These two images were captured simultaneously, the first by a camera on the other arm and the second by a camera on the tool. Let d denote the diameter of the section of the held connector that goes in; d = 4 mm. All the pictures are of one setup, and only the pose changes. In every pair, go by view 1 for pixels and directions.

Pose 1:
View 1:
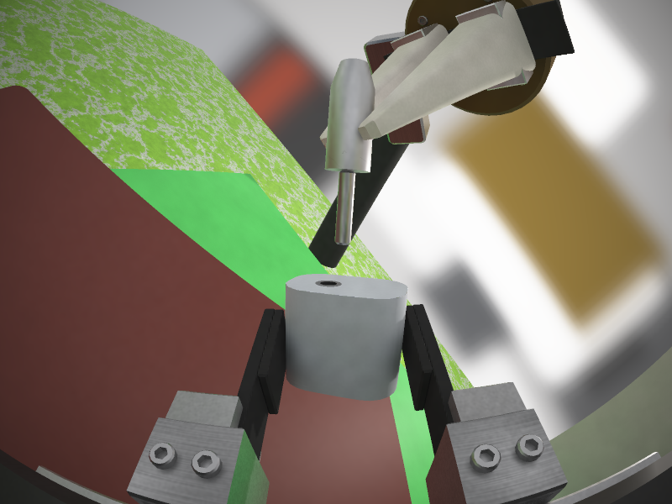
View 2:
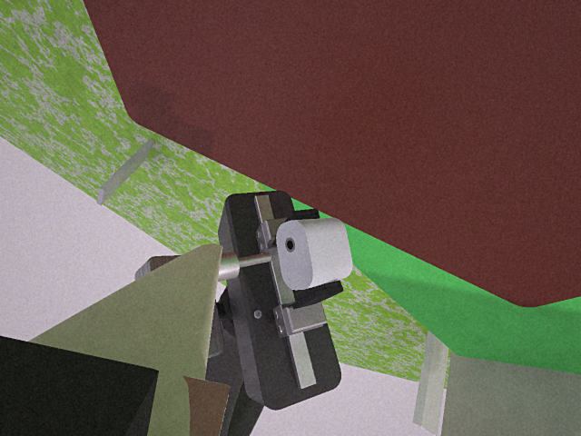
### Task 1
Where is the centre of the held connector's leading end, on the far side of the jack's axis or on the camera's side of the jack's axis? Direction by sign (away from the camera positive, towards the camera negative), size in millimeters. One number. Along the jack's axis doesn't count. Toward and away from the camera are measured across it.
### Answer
-3.3
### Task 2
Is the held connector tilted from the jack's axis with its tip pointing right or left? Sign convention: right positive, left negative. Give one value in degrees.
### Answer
-1
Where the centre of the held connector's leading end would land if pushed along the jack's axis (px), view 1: [340, 287]

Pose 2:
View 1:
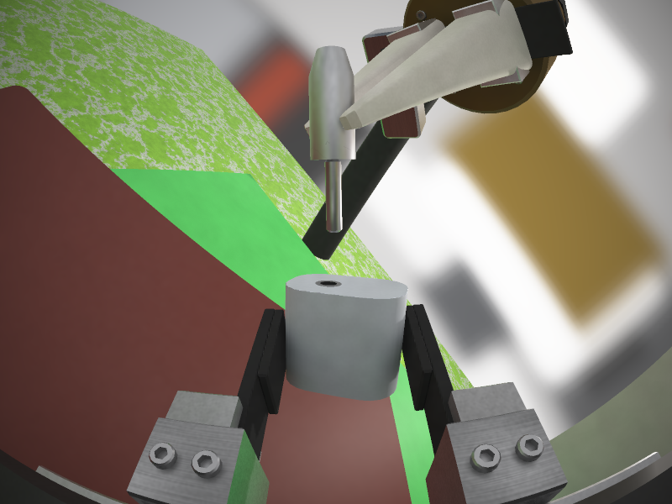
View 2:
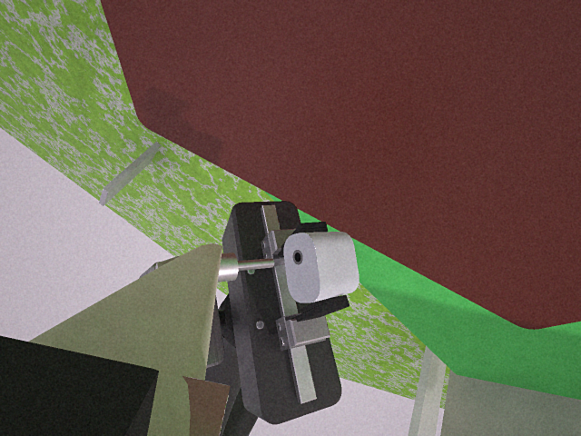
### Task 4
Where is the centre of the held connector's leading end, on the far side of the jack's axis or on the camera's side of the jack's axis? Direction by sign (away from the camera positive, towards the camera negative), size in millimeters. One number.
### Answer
-1.2
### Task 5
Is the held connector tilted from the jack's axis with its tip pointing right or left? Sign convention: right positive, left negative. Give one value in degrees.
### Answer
+4
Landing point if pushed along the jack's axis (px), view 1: [332, 284]

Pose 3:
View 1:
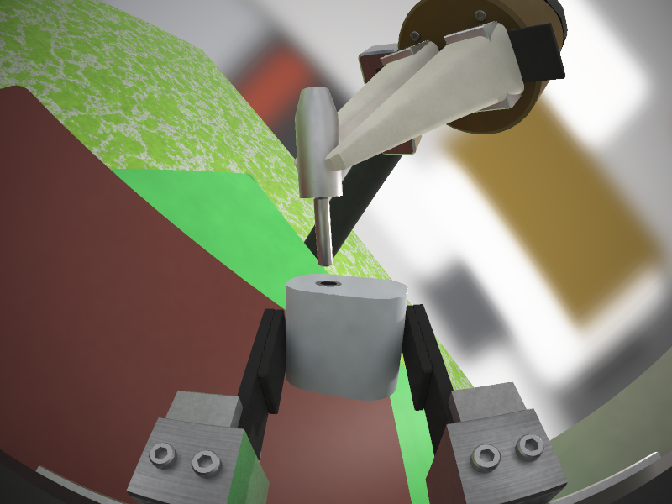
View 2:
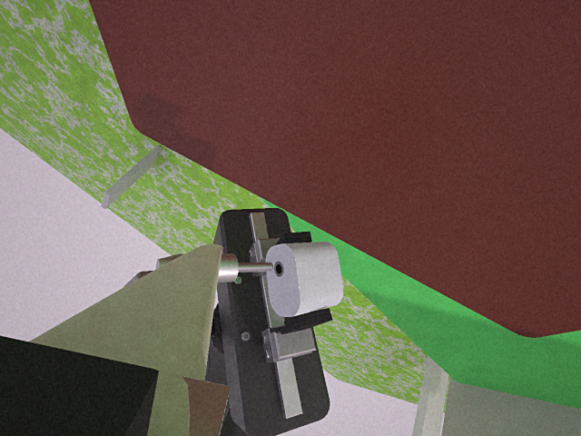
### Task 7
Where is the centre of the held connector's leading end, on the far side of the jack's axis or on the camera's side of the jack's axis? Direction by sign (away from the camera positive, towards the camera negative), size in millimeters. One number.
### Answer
+1.4
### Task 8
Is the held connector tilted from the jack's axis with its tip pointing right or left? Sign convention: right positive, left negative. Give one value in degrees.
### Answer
+6
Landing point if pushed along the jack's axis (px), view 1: [324, 282]

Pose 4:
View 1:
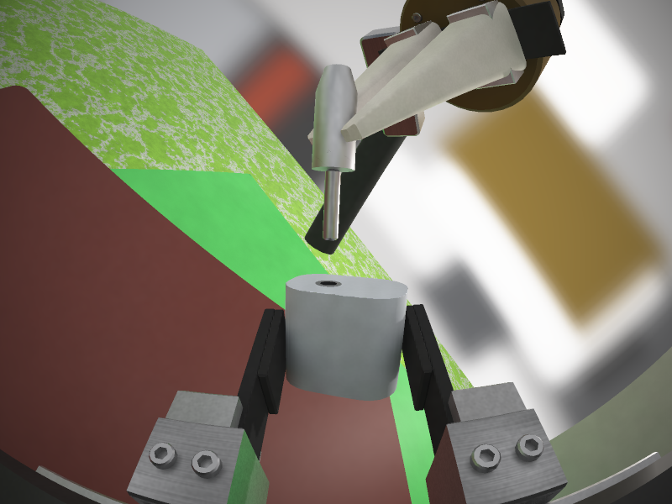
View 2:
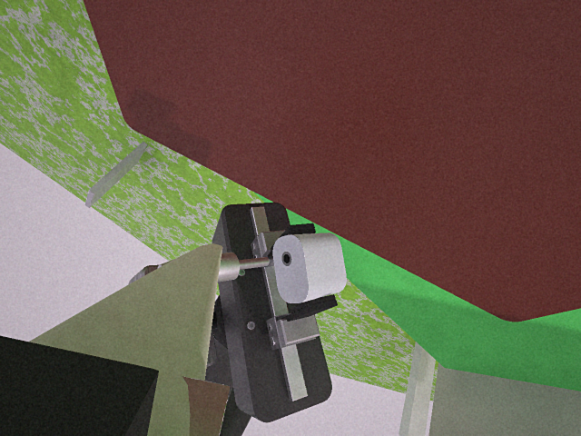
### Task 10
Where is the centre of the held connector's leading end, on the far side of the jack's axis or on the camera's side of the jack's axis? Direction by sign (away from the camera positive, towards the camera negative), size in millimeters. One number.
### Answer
0.0
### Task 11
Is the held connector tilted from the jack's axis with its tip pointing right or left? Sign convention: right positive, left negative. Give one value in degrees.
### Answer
0
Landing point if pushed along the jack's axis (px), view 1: [328, 283]
